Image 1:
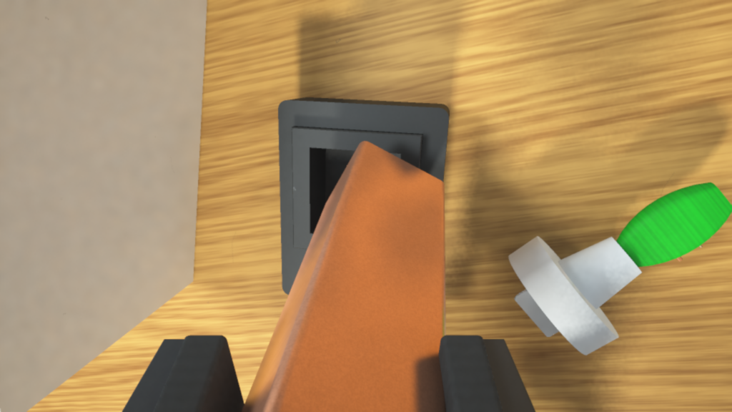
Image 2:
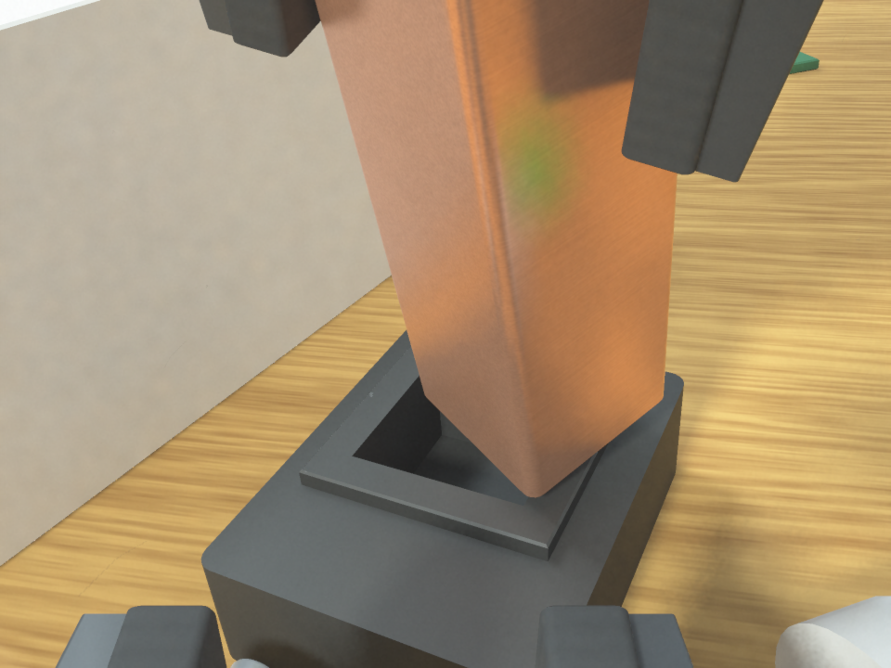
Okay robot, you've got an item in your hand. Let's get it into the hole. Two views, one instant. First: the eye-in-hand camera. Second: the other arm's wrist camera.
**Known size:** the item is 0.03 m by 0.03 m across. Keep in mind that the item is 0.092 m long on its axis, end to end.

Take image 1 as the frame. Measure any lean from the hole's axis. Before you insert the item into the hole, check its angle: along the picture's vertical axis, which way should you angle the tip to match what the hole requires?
Down

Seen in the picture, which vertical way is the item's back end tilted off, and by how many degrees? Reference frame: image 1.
Down, 17°

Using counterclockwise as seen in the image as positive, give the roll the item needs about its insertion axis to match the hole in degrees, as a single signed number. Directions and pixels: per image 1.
28

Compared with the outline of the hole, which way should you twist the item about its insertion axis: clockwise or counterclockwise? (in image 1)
Twist it counterclockwise.

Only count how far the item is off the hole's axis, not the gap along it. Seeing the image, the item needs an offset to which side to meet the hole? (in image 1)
The left

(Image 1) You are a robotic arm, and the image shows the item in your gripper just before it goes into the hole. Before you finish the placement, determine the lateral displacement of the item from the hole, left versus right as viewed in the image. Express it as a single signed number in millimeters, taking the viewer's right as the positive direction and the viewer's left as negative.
+11.7 mm

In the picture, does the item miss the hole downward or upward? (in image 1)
It misses upward in the picture.

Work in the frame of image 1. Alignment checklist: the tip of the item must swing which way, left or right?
right
